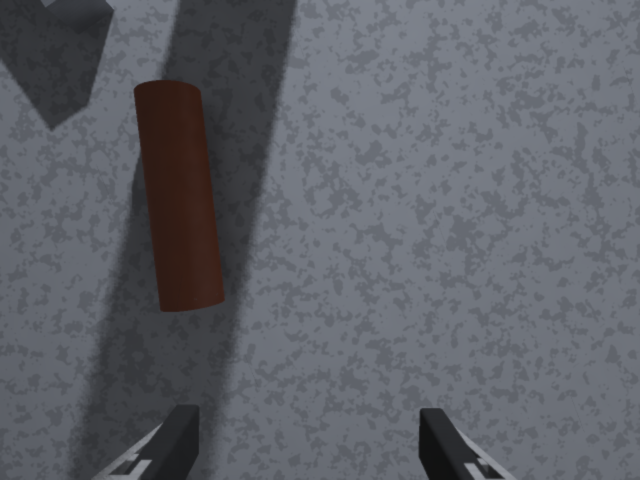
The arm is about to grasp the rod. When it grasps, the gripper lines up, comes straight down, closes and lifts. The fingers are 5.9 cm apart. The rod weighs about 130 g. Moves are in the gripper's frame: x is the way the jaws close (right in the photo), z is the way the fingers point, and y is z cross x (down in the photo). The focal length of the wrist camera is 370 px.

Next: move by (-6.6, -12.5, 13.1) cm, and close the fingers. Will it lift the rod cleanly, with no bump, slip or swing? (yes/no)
no

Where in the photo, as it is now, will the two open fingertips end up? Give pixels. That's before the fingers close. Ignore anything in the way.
(159, 107) and (257, 110)

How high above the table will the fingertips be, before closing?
1.7 cm
